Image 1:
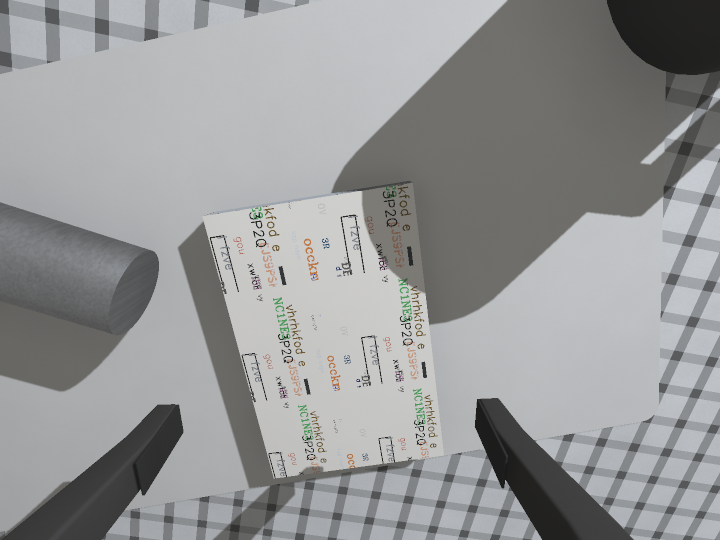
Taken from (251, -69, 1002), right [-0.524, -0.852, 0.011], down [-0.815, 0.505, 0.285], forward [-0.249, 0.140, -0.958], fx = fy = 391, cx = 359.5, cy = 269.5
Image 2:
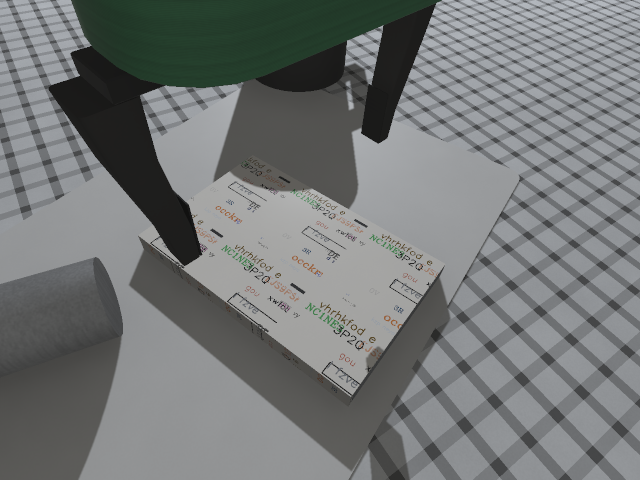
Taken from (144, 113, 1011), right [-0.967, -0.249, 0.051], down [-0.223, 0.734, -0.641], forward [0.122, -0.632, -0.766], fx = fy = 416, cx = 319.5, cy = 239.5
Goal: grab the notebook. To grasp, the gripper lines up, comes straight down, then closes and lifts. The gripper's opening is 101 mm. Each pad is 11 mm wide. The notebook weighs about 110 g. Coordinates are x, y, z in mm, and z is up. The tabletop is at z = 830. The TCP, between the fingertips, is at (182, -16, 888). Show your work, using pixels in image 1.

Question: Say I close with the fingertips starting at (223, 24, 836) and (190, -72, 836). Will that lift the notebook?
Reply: Open fingertips: (215, 317) and (432, 269)
Their height above the table: 6 mm
Way in: clear.
The fingers overlap it by 6 mm from their tips.
Width at the pads: 87 mm
Once gripped, the pads press on it head-on.
Weight: about 110 g
Center of mass: (335, 341), 25 mm horizontally from the middle of where it's gripped
The pads can hold that.
Answer: Yes.
